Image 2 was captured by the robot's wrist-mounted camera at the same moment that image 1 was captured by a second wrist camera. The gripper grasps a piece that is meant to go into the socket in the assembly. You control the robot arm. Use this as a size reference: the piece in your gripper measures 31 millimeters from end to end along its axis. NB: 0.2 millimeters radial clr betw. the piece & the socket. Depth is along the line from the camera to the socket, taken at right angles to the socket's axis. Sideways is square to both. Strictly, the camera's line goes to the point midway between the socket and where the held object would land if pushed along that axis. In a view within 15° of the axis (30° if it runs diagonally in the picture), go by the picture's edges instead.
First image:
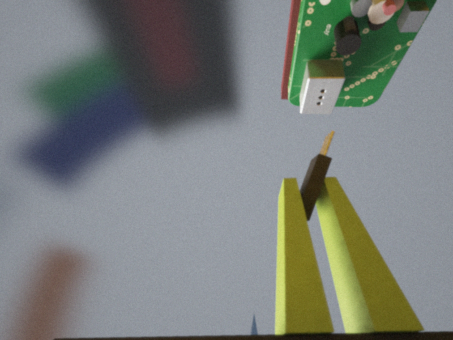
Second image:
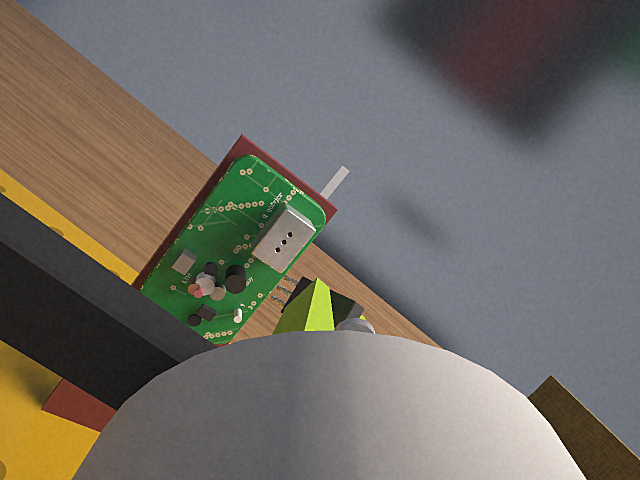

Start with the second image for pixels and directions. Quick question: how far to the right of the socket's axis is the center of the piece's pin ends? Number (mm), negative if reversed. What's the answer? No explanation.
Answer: -5.0
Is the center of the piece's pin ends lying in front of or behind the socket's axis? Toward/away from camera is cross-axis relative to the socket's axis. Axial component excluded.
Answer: behind
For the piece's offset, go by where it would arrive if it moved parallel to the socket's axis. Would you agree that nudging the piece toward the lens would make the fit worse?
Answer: No
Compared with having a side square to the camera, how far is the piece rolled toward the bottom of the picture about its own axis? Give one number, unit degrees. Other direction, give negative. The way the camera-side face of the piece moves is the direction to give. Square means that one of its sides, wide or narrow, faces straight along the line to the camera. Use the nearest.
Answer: -3
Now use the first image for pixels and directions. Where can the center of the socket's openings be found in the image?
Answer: (320, 97)
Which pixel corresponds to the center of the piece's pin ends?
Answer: (330, 134)
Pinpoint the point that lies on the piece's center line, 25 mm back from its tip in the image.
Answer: (305, 201)
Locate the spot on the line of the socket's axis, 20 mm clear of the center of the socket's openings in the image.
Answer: (324, 137)
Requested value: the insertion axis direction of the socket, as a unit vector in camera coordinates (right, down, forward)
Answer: [0.10, -0.87, 0.47]
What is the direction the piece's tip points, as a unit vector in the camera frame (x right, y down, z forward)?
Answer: [0.37, -0.93, 0.07]
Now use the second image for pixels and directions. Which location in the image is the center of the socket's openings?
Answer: (283, 242)
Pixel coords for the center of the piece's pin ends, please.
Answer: (278, 287)
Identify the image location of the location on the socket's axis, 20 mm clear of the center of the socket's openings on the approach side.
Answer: (290, 265)
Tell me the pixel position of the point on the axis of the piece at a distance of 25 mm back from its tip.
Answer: (332, 317)
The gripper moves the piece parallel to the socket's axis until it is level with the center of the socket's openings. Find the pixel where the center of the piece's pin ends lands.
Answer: (272, 256)
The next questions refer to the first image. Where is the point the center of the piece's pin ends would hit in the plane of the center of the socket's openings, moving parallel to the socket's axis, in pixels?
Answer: (324, 85)
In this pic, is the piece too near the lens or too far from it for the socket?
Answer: Too near
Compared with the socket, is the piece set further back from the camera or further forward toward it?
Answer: Further forward
